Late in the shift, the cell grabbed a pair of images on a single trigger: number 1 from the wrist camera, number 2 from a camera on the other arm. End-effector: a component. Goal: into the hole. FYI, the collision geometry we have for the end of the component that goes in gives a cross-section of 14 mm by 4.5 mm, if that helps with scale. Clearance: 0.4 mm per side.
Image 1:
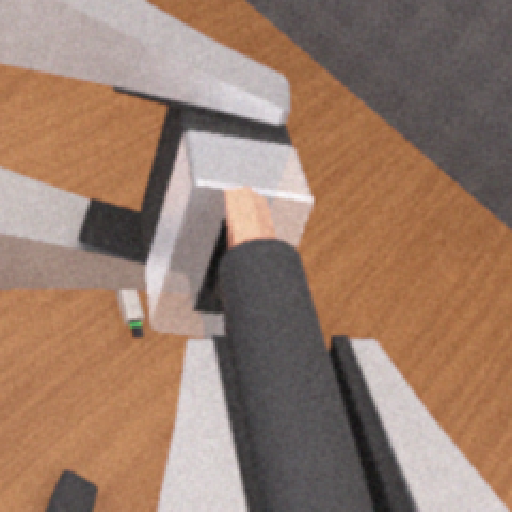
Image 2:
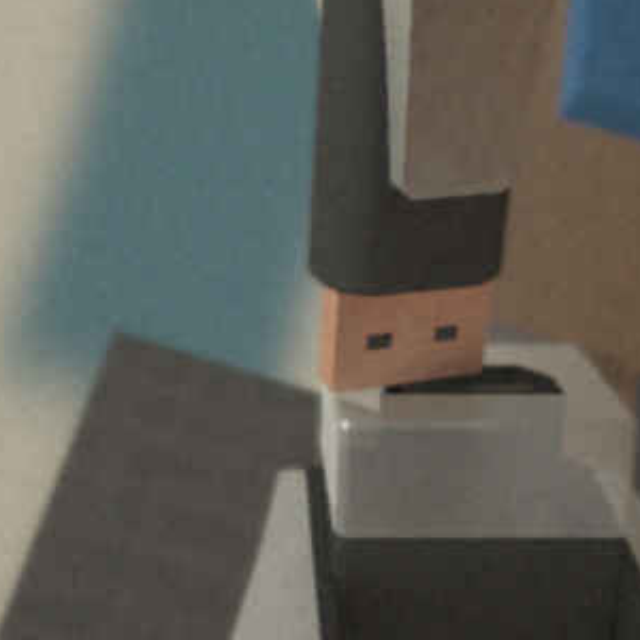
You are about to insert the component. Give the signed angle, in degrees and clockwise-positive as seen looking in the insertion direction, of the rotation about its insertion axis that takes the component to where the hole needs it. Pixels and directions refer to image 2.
+18°

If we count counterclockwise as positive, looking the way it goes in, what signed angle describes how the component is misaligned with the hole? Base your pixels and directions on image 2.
18°

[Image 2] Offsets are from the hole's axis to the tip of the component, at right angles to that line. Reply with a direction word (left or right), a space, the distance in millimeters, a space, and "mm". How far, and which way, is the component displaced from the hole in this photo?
left 6.0 mm

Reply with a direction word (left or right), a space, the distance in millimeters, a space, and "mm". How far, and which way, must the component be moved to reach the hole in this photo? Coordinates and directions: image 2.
right 6.0 mm

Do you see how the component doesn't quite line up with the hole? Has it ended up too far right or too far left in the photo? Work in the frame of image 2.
It's ended up too far left.

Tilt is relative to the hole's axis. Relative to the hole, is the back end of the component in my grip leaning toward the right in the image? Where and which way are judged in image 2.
Yes
